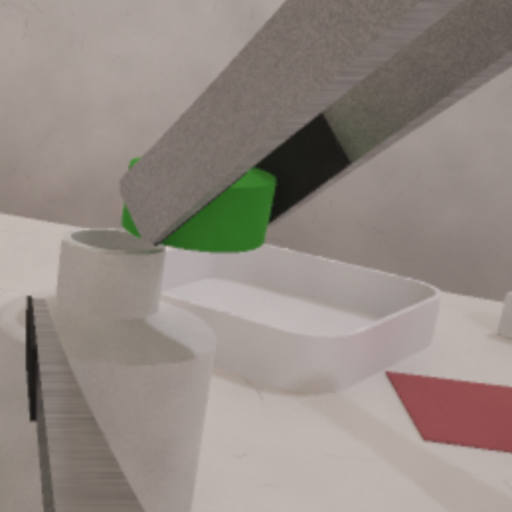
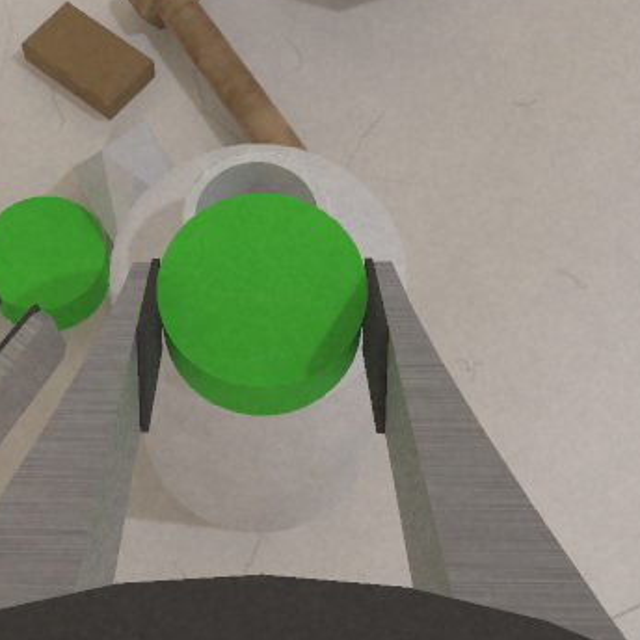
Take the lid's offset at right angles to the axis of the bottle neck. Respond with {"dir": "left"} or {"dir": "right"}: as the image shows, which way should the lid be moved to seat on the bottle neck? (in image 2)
{"dir": "left"}
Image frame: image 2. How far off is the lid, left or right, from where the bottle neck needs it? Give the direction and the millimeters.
0.8 mm right
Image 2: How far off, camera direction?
20.7 mm too close to the camera.
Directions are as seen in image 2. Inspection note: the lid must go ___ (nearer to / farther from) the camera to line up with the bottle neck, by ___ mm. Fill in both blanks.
Farther from, 20.7 mm
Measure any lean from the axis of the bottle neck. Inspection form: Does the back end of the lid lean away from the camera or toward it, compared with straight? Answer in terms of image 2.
The back end leans 2.4° toward the camera.
